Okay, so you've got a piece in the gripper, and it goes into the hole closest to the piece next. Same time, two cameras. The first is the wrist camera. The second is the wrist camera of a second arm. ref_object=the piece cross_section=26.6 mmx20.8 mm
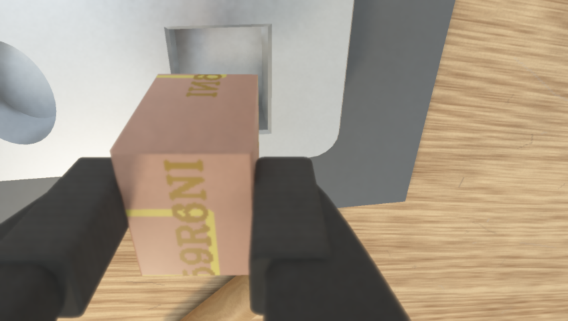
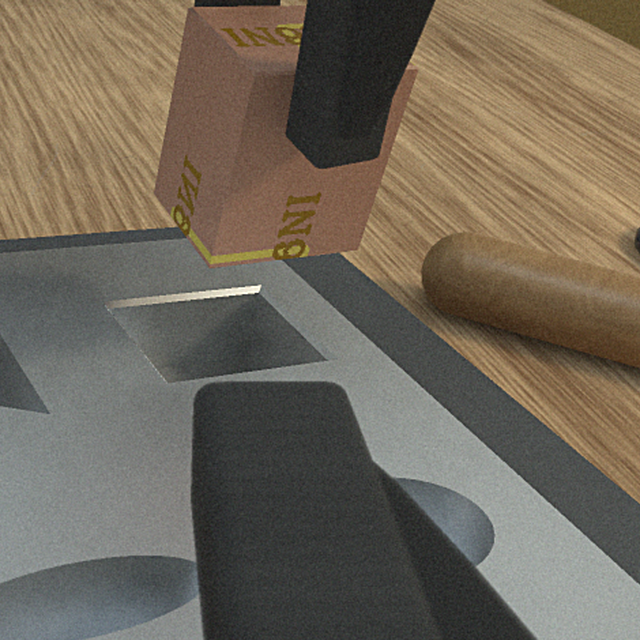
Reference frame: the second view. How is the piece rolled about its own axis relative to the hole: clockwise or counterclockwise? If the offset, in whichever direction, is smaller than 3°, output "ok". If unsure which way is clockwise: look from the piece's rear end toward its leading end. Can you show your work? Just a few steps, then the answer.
Across its leading end, its midline runs from (179, 231) to (324, 216)
Matched to the hole, that would run from (179, 231) to (324, 216)
So it's rolled about 0°
So: ok
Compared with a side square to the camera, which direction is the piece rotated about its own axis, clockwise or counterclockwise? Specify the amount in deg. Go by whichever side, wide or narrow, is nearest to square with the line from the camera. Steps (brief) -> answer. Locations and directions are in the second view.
Across its leading end, its midline runs from (179, 231) to (324, 216)
Square to the camera, that would run from (173, 203) to (335, 244)
So it's rolled about 35° counterclockwise
So: 35° counterclockwise
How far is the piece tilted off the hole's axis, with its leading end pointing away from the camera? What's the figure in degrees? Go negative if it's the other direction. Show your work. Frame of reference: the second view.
Leading end at (254, 223)
20 mm back along its center line: (284, 109)
If it were straight, that would be at (278, 101)
The difference has a component of 5.4 px closer to the camera
At about 2.08 px/mm, that's 5.4 / 2.08 = 2.6 mm
Its rear end leans asin(2.6 / 20) = 7° that way, so its leading end points farther from the camera
So: 7
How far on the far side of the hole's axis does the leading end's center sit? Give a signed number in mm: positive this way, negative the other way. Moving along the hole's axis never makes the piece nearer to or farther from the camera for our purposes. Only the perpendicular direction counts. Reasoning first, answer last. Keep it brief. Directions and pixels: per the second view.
The second view: leading end at (254, 223), hole at (218, 330)
The first view: leading end at (213, 129), hole at (223, 85)
Let g be the gap along the axis, d the offset away from the second view's camera, and s the offset to the right in the second view
s ≈ 2.5 mm
In the second view it looks 17.7 mm out along the axis: 0.87 g + 0.49 d = 17.7
In the first view it looks -3.2 mm across the axis (right is positive): 0.82 d - 0.57 s = -3.2
Solving: g = 21.6 mm, d = -2.2 mm
So: -2.2
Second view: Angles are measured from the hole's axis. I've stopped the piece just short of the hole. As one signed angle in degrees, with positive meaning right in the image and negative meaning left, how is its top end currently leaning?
3°
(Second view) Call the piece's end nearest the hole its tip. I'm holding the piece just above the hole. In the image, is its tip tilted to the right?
No
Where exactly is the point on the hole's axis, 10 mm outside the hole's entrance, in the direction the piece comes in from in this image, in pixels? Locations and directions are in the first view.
(224, 102)
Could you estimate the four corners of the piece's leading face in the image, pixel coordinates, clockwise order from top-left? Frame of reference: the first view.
(158, 73), (257, 73), (259, 176), (174, 176)
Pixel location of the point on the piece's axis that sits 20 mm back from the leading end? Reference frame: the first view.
(200, 180)
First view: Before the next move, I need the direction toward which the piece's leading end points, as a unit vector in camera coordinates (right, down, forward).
[-0.03, -0.54, 0.84]
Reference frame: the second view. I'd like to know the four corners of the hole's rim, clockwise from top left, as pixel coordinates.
(109, 303), (259, 288), (330, 356), (169, 379)
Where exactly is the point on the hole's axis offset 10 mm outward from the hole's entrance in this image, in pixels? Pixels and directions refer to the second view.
(228, 278)
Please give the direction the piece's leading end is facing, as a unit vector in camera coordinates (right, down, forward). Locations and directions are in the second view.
[-0.17, 0.75, 0.65]
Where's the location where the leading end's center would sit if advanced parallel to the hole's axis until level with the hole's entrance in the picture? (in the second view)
(231, 338)
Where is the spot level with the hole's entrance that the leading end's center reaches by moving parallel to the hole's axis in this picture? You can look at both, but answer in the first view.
(211, 89)
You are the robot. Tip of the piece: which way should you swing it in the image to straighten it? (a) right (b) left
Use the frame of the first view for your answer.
b
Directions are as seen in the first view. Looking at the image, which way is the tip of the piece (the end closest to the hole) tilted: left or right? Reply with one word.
right
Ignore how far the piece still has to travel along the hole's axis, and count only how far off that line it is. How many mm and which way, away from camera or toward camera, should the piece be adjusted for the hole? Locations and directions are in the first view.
1.0 mm toward the camera.
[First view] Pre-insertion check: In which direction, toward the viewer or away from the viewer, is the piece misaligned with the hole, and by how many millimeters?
Away from the viewer, 1.0 mm
